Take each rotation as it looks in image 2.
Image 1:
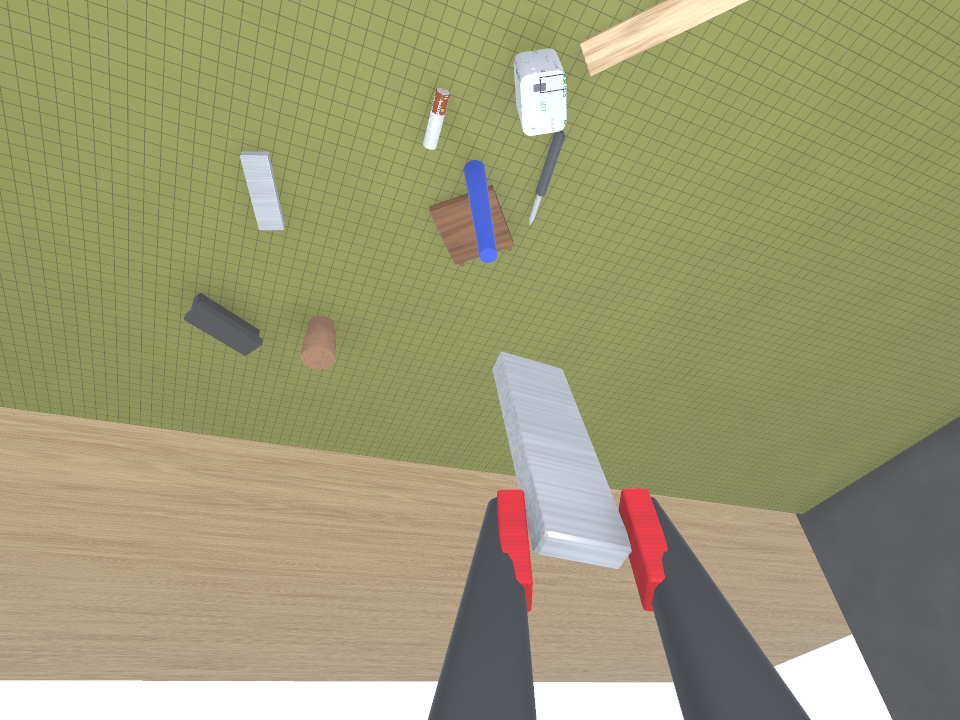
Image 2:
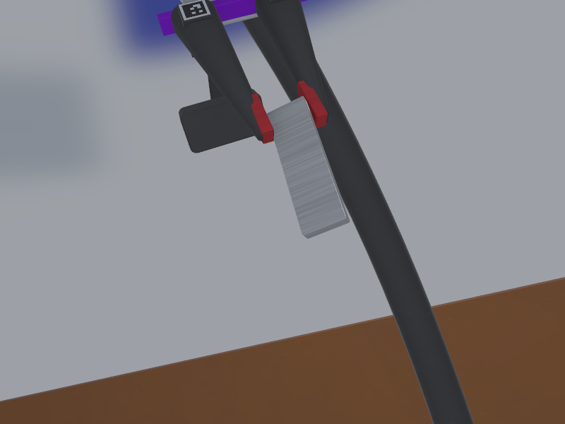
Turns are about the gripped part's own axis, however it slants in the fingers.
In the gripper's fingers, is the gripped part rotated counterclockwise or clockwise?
counterclockwise
